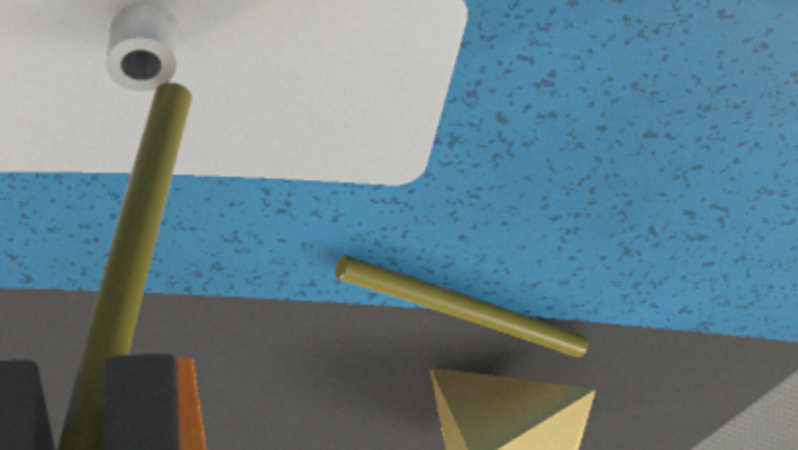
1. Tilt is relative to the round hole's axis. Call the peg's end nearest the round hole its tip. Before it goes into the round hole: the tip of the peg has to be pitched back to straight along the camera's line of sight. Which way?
Away from the lens
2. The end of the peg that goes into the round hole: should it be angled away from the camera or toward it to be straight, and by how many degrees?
Away from the camera, 3.2°
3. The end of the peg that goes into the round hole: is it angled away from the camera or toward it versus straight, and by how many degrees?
Toward the camera, 3.2°
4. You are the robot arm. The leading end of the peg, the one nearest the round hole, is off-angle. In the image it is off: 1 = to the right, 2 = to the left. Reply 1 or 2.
1
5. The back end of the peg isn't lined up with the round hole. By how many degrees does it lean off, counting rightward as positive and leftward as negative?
-8.3°
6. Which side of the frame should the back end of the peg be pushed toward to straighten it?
Right
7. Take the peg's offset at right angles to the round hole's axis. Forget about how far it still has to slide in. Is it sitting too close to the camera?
No
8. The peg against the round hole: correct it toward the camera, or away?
toward the camera
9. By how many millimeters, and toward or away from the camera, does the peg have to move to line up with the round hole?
4 mm toward the camera.
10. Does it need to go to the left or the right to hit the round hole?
left
